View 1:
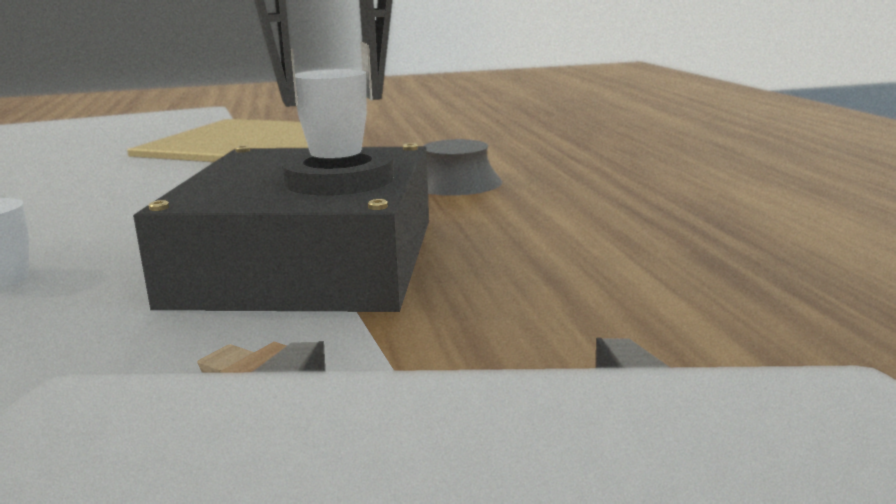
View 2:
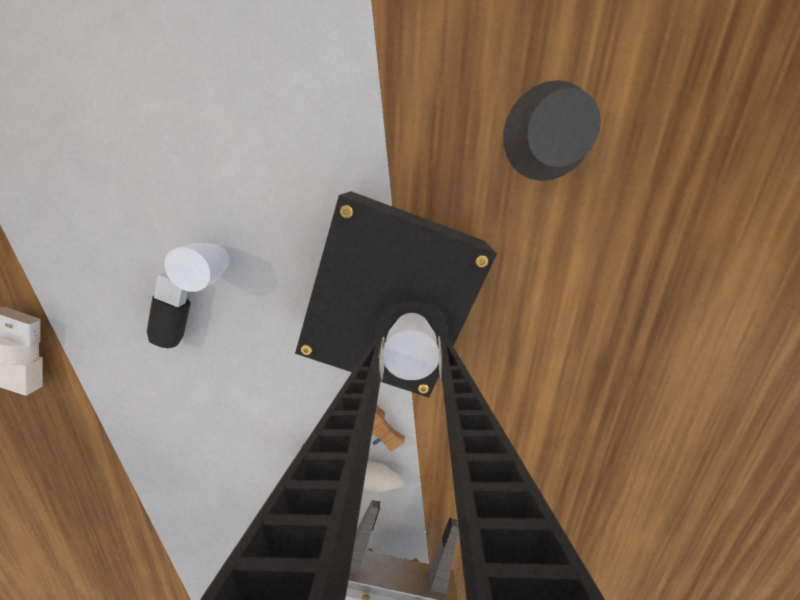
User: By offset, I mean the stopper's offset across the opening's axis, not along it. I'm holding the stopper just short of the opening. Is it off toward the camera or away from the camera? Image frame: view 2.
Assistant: It's off toward the camera.
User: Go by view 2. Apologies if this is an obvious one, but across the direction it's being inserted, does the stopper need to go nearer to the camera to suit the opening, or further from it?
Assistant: further
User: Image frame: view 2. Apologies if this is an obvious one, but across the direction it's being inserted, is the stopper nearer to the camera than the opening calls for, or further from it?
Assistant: nearer
